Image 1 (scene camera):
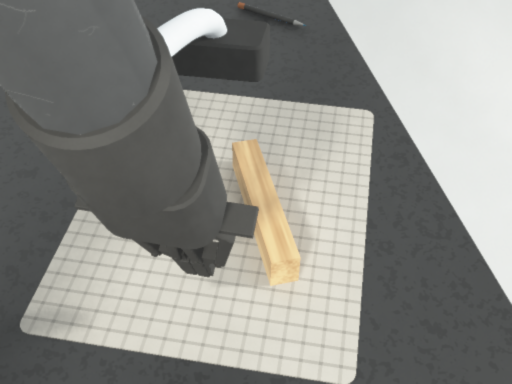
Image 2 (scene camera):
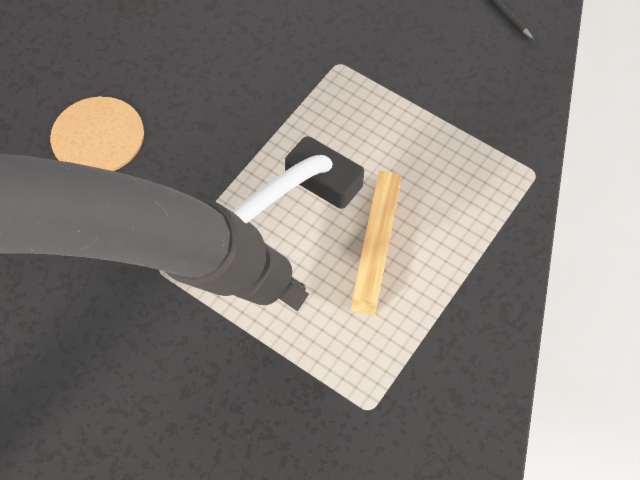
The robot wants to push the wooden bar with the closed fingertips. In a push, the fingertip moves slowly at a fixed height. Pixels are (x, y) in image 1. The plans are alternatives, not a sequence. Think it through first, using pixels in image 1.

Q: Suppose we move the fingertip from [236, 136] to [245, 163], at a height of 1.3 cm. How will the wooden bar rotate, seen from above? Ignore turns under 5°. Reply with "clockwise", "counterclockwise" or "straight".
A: Center of mass: [262, 206]
Looking along the push, its line passes 0.2 cm right of the center of mass.
That leaves almost no lever to turn it.
Answer: straight

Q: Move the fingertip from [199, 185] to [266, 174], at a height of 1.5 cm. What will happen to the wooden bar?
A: Center of mass: [262, 206]
Looking along the push, its line passes 4.0 cm left of the center of mass.
Pushing on the left turns it clockwise.
Answer: It slides, and turns clockwise by about 25° (seen from above).

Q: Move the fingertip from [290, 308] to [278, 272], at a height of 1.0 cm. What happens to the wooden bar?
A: Center of mass: [262, 206]
Looking along the push, its line passes 0.4 cm left of the center of mass.
That leaves almost no lever to turn it.
Answer: It slides along with almost no turn.

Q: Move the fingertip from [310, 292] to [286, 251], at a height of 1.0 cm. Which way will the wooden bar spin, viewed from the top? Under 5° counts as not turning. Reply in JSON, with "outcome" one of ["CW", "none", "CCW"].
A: Center of mass: [262, 206]
The line of the push goes through the center of mass.
That leaves almost no lever to turn it.
Answer: {"outcome": "none"}

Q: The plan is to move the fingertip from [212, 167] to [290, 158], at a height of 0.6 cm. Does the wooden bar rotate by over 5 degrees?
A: Center of mass: [262, 206]
Looking along the push, its line passes 6.9 cm left of the center of mass.
Pushing on the left turns it clockwise.
Answer: Yes.

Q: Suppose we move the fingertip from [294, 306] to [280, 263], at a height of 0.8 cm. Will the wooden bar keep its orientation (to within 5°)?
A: Center of mass: [262, 206]
The line of the push goes through the center of mass.
That leaves almost no lever to turn it.
Answer: Yes.

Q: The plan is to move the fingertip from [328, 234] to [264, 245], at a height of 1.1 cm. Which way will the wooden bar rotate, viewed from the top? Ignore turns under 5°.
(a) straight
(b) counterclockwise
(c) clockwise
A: Center of mass: [262, 206]
Looking along the push, its line passes 4.1 cm left of the center of mass.
Pushing on the left turns it clockwise.
Answer: c

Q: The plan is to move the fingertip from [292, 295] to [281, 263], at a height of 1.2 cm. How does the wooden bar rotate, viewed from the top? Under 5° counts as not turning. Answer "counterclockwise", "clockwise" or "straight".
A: Center of mass: [262, 206]
The line of the push goes through the center of mass.
That leaves almost no lever to turn it.
Answer: straight
